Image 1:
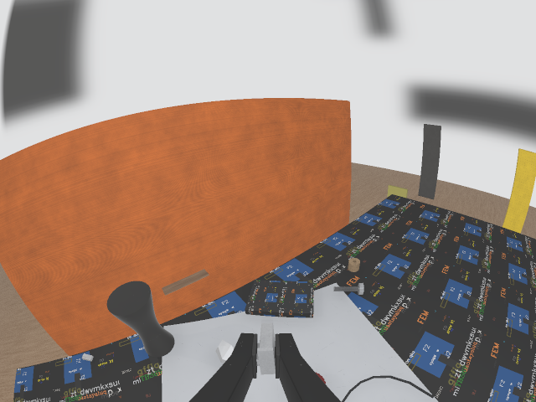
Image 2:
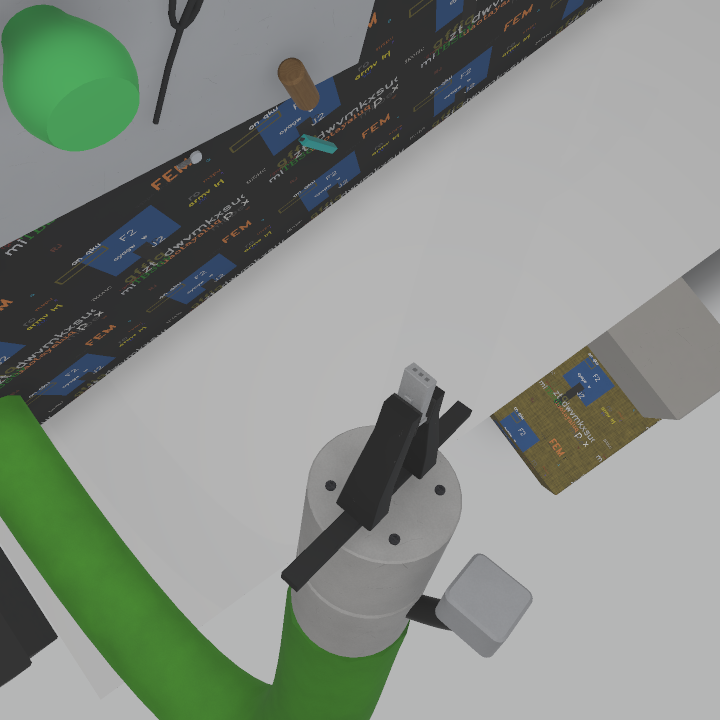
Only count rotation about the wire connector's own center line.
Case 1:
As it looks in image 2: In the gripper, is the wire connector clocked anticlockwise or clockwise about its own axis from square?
Clockwise
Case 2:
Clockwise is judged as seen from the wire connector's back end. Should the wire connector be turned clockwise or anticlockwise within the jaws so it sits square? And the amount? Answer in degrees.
5° clockwise
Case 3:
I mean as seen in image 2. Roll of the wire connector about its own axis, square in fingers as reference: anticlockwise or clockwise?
Clockwise
